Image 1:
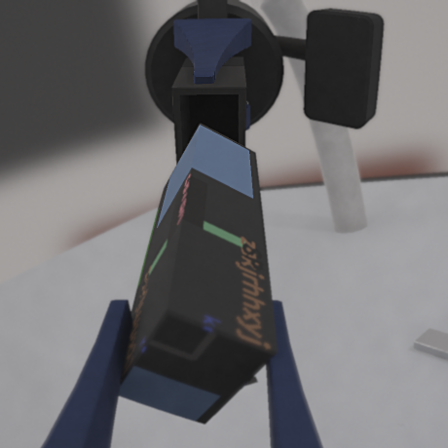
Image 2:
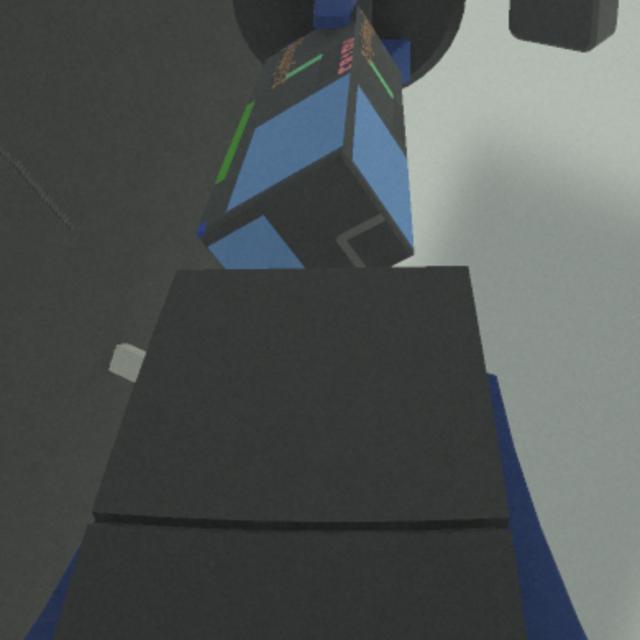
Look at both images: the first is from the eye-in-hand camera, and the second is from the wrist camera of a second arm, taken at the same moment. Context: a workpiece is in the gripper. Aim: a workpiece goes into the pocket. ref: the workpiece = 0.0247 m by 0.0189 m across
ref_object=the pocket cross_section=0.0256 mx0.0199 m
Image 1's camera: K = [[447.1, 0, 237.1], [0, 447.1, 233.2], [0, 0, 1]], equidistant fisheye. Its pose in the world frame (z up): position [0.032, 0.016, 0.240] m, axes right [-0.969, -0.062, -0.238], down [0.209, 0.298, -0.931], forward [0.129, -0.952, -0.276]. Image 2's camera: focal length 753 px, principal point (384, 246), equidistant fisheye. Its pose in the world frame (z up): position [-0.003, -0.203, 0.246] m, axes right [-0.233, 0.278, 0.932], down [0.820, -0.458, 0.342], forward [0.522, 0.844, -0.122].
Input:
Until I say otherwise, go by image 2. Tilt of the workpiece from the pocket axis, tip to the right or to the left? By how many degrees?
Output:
0°
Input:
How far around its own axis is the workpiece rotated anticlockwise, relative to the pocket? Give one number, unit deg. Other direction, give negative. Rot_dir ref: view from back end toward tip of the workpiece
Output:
-30
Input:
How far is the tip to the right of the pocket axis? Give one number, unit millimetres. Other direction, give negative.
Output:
-4.6
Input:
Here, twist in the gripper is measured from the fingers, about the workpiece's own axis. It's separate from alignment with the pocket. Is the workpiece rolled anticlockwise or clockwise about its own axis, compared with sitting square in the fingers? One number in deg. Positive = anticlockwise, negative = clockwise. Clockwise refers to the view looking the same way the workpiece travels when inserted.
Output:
-30
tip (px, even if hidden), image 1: (208, 169)
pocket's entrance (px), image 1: (209, 129)
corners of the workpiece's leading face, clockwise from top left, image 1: (200, 124), (253, 152), (215, 211), (165, 186)
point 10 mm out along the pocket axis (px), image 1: (208, 140)
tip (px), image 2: (303, 246)
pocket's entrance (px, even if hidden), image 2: (327, 356)
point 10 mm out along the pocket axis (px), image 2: (331, 304)
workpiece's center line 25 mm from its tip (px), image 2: (316, 166)
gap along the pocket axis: 22.8 mm
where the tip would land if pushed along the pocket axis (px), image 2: (287, 353)
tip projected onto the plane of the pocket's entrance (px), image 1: (211, 141)
